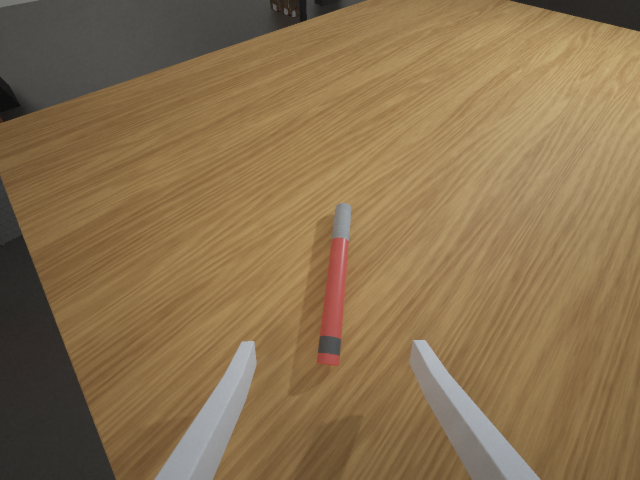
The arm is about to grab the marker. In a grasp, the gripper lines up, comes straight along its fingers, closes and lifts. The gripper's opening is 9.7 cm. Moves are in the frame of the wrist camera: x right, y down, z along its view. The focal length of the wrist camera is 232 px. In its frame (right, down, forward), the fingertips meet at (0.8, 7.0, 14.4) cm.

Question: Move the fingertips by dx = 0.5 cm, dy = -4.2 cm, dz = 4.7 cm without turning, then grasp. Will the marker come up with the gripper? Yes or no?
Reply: Yes

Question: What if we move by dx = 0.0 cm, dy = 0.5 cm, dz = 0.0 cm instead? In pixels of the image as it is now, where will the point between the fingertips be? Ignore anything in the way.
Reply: (333, 361)

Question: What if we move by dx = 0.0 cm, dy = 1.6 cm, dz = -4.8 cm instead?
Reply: (340, 448)

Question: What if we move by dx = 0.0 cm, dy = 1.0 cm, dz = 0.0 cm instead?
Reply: (333, 368)
